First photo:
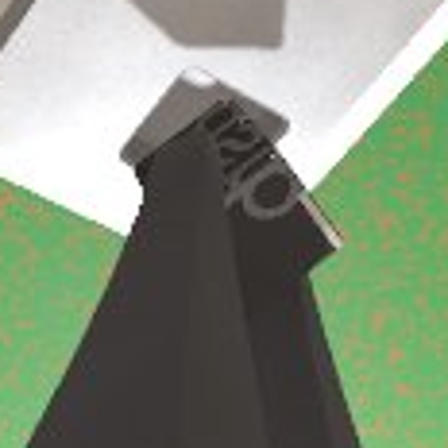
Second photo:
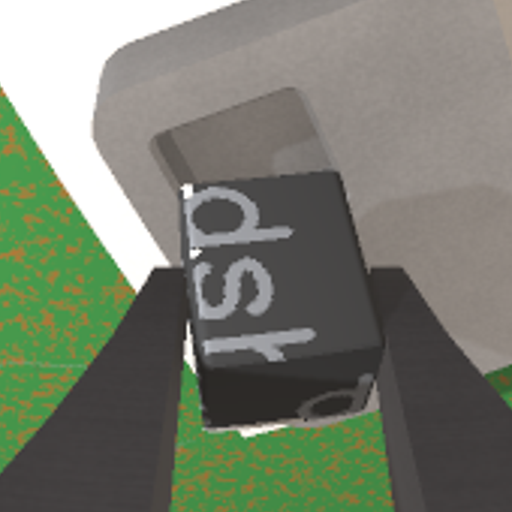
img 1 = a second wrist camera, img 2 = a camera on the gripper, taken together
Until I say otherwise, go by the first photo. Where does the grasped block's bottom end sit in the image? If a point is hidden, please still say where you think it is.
(212, 174)

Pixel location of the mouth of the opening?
(204, 139)

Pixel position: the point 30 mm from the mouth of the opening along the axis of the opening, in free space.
(230, 268)

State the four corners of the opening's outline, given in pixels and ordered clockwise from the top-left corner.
(190, 68), (288, 123), (217, 205), (120, 156)

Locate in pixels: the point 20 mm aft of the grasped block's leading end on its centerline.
(254, 233)

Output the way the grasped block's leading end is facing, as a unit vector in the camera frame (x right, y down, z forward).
[-0.22, -0.39, 0.90]

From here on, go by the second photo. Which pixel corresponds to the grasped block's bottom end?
(257, 222)

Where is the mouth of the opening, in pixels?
(252, 172)

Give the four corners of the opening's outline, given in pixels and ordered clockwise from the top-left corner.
(151, 141), (296, 90), (347, 200), (212, 245)

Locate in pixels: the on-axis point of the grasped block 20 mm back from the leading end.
(287, 374)

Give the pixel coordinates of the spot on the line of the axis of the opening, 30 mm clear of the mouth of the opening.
(268, 355)

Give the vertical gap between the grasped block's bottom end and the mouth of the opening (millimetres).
9.1 mm

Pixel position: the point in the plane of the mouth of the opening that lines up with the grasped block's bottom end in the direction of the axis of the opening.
(253, 174)

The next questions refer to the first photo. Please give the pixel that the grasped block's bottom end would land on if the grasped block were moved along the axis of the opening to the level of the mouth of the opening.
(205, 138)

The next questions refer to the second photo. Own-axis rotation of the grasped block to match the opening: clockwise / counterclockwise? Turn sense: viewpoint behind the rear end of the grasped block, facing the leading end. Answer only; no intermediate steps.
counterclockwise

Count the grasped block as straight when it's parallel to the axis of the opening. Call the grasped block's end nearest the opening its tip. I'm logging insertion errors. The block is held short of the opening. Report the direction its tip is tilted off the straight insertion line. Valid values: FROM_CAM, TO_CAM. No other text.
TO_CAM

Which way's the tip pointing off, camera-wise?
Toward the camera.

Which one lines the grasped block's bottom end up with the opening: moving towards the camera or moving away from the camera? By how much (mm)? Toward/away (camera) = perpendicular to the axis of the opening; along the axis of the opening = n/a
towards, 0.3 mm

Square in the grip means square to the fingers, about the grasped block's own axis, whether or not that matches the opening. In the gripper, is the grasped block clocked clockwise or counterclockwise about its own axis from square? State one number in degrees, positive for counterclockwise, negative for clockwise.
-2

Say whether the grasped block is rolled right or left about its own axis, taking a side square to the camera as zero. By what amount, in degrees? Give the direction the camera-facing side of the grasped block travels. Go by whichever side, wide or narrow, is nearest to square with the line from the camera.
right, 8 degrees

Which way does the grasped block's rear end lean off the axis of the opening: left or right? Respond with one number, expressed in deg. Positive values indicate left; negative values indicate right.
-5

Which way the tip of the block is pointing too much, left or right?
It points too much to the left.

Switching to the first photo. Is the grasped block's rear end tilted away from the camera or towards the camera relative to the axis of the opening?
towards
